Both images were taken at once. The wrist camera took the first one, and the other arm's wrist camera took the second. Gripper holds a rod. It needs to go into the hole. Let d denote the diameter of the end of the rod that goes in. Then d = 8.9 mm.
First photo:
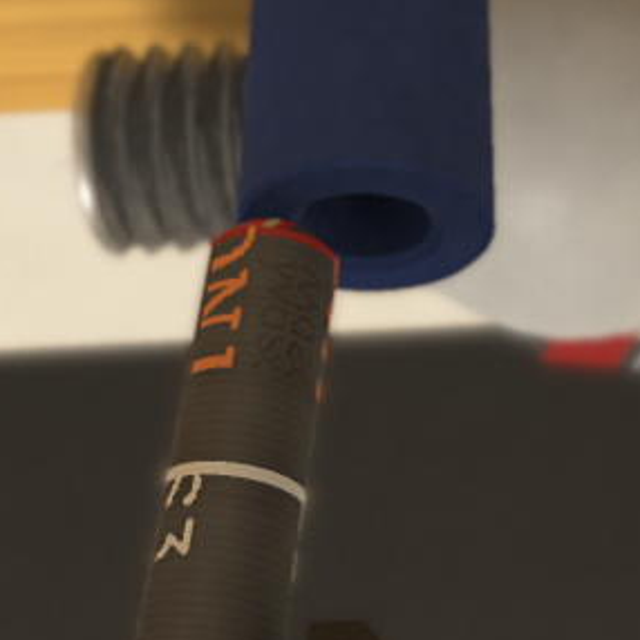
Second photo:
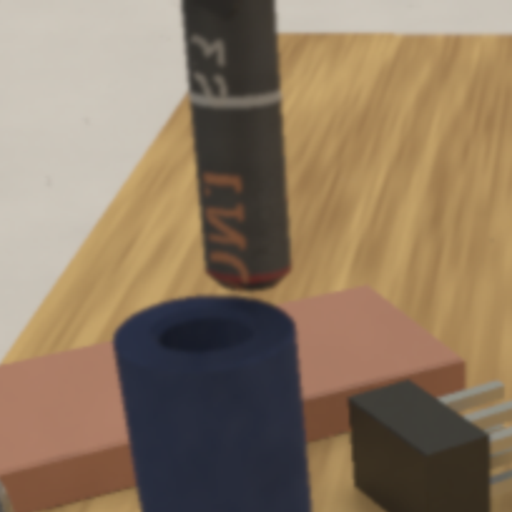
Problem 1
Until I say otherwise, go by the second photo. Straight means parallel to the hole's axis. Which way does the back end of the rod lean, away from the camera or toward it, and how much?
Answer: Away from the camera, 5 degrees.
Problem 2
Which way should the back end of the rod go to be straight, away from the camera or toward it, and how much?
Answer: Toward the camera, 5 degrees.
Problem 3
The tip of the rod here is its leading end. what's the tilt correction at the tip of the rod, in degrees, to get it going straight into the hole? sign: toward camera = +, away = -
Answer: -5°
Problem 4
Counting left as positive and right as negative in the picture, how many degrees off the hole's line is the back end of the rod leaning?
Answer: -2°
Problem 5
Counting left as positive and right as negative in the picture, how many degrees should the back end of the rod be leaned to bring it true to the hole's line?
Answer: 2°
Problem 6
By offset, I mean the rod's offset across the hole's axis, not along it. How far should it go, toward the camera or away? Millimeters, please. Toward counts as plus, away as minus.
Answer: +5 mm
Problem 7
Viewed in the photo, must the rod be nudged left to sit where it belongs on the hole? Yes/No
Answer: Yes
